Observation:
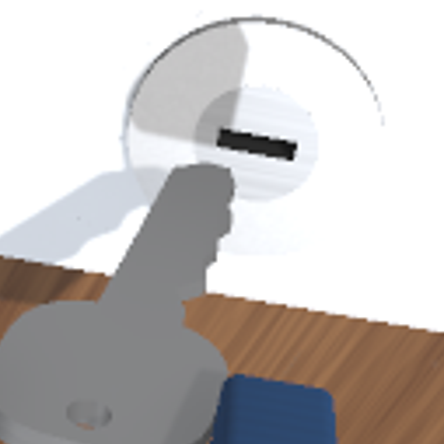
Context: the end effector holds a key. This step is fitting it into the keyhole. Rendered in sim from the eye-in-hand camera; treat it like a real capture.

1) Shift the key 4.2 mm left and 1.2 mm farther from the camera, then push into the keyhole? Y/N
No. That move goes the wrong way. Tilt the key's back end 11 deg right and 4 deg closer to the camera, pivoting on its tip. Shift the key 4.2 mm right and 1.2 mm farther from the camera. Then slide it straight in.
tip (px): (216, 172)
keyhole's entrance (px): (256, 144)
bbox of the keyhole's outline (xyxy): [215, 127, 297, 161]
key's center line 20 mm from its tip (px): (169, 266)
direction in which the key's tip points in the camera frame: [0.15, -0.57, 0.81]
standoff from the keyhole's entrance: 10.9 mm
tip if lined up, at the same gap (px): (253, 186)
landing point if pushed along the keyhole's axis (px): (221, 131)
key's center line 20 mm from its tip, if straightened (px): (206, 260)
